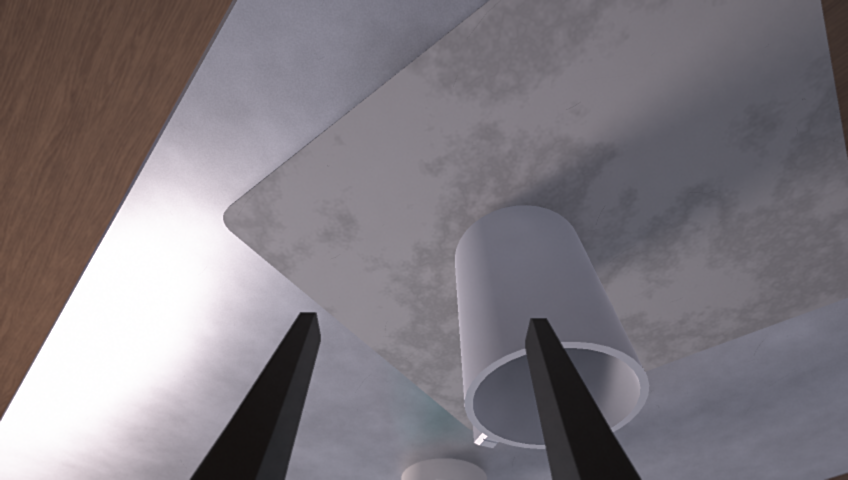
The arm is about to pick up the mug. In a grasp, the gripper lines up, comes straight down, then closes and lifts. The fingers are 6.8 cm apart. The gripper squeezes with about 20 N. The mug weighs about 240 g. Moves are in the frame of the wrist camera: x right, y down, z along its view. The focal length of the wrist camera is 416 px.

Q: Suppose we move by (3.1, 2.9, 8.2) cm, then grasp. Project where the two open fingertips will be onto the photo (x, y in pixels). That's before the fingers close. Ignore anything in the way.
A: (417, 347) and (547, 351)

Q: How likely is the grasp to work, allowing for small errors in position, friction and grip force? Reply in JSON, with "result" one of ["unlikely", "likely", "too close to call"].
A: {"result": "likely"}

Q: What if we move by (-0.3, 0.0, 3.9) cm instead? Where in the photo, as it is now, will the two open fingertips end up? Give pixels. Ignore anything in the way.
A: (336, 306) and (498, 310)

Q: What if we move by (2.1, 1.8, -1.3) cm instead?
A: (380, 395) and (611, 401)

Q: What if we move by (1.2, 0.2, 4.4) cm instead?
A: (372, 308) and (529, 312)
